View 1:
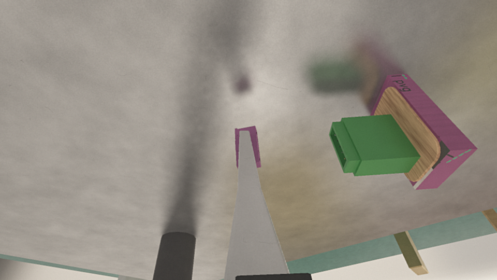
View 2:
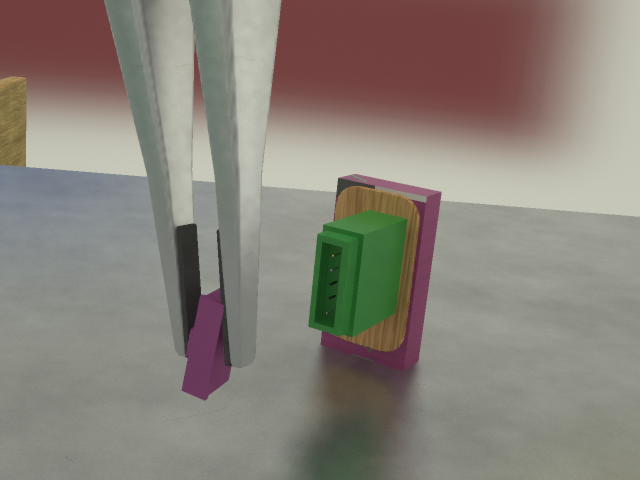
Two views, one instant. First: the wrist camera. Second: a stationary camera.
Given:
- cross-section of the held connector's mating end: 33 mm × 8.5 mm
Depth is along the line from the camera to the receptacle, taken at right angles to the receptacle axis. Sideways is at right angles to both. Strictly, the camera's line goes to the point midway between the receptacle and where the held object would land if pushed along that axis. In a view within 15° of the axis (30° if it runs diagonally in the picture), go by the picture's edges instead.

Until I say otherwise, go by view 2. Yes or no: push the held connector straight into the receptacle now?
No. Swing the held connector's back end 5 degrees toward the top of the picture and 7 degrees further from the camera, pivoting on its leading end. Twist it 8 degrees anticlockwise, as seen from its back end. Shift the held connector 1.1 mm toward the top of the picture and 4.9 mm nearer to the camera. Then guide it straight in.
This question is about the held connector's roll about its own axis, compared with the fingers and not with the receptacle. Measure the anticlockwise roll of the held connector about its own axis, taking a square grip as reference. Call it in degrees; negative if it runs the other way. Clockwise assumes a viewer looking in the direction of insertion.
-19
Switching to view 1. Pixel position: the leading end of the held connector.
[258, 145]
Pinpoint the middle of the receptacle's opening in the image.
[337, 146]
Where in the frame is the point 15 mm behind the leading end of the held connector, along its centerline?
[239, 149]
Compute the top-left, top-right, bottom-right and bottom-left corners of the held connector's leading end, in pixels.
[255, 125], [257, 131], [261, 167], [259, 161]
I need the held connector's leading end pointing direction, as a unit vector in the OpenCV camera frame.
[0.98, -0.18, -0.13]
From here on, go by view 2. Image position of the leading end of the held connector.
[227, 332]
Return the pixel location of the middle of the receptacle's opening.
[327, 285]
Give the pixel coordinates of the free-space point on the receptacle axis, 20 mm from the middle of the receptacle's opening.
[300, 297]
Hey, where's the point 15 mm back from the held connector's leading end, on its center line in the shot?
[205, 347]
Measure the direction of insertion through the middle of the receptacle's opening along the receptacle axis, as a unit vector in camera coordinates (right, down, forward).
[0.52, -0.18, 0.84]
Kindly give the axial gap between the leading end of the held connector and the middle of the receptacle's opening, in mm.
60.6 mm
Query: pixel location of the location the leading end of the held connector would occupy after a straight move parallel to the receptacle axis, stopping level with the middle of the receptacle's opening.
[319, 292]
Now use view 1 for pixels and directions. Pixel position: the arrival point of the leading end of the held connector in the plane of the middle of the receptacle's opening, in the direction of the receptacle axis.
[337, 140]
